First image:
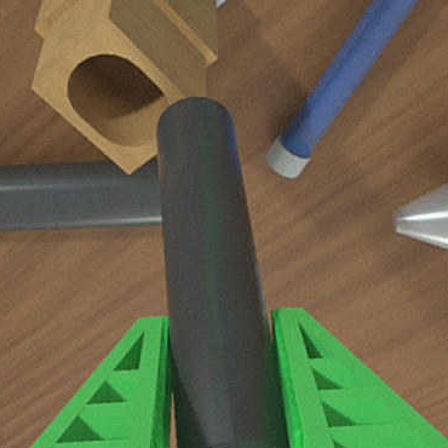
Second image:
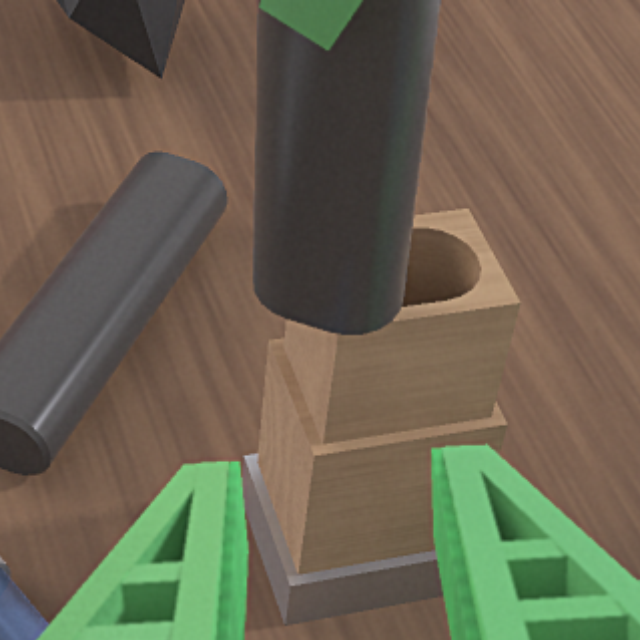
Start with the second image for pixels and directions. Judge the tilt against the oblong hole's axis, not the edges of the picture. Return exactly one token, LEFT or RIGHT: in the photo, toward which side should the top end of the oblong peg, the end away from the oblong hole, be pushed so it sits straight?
RIGHT
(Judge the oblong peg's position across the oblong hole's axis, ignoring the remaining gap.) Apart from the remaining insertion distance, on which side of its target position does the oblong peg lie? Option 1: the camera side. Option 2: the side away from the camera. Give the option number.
1
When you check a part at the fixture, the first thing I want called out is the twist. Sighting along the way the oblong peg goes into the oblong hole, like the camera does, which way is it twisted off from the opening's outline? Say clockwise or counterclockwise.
clockwise
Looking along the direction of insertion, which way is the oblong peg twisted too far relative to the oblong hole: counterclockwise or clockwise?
clockwise
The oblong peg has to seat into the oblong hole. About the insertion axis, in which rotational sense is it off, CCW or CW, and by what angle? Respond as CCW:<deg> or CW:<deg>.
CW:37
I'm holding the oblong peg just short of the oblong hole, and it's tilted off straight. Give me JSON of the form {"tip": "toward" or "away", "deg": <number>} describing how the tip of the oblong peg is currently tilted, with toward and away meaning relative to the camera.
{"tip": "away", "deg": 4}
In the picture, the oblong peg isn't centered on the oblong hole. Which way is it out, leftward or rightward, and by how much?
Leftward, 10.8 mm
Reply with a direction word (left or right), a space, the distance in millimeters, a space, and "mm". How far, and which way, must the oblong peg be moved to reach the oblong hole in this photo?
right 10.8 mm
